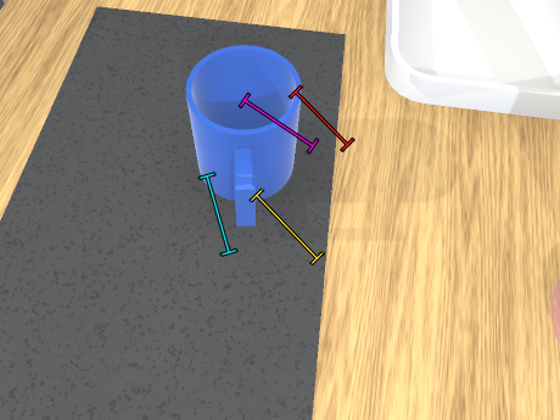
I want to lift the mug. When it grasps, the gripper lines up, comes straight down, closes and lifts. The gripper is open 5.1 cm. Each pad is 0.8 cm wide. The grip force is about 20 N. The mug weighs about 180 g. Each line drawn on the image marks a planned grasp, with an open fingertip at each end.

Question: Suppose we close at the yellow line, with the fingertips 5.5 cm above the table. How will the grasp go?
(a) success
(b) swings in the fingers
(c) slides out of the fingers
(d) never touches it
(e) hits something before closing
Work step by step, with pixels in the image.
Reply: Open fingertips: (256, 195) and (317, 258)
Way in: a finger hits the mug at (246, 180).
Answer: e
